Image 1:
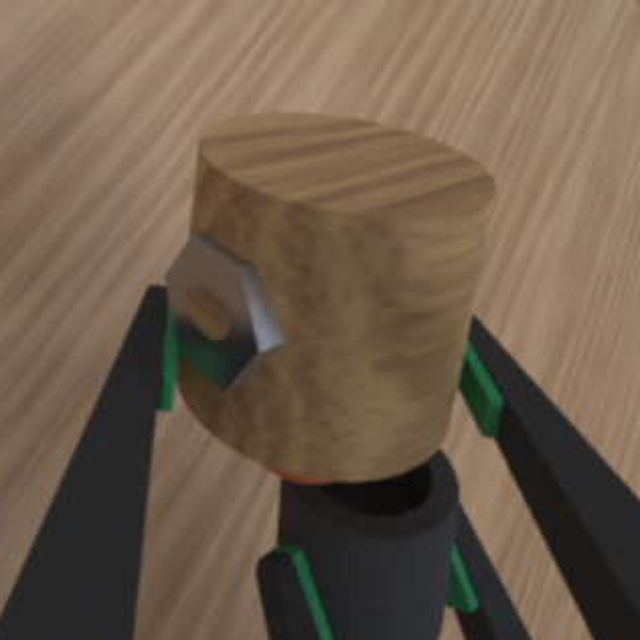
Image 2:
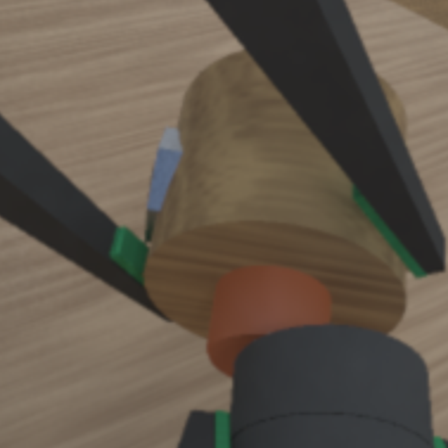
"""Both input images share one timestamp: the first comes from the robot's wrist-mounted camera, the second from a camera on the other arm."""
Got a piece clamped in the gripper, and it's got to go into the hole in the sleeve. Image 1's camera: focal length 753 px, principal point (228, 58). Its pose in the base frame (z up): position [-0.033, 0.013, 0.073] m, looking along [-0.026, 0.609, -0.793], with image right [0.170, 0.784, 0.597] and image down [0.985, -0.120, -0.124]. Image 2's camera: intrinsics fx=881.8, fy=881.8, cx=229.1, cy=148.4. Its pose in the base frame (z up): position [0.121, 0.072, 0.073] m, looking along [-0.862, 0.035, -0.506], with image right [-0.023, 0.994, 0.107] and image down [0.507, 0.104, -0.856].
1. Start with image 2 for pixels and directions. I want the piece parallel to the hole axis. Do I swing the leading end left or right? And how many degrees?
Right, 3.5 deg
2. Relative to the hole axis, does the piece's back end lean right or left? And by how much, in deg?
Right, 3.5 deg
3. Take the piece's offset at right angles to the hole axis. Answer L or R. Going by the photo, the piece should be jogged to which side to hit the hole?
R
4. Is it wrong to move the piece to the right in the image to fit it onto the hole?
No
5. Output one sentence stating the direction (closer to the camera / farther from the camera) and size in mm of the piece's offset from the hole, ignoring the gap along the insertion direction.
The piece is 5.6 mm farther from the camera.
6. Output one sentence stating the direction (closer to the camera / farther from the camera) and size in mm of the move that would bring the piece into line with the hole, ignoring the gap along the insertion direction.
Move it 5.6 mm closer to the camera.
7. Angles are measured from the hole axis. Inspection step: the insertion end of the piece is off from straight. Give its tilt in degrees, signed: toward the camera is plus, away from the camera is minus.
-1.7°
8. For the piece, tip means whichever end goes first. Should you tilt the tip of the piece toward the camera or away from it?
toward
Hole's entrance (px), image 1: (369, 466)
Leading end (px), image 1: (300, 441)
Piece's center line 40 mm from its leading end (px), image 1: (337, 199)
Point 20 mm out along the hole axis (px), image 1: (380, 352)
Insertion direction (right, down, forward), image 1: [-0.04, 0.97, 0.22]
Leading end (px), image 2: (265, 362)
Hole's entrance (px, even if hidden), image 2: (329, 371)
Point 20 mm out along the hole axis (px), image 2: (329, 253)
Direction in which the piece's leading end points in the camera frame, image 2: [-0.13, 0.77, -0.63]
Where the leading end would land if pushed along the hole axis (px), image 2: (264, 387)
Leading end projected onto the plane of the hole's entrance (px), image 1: (299, 463)
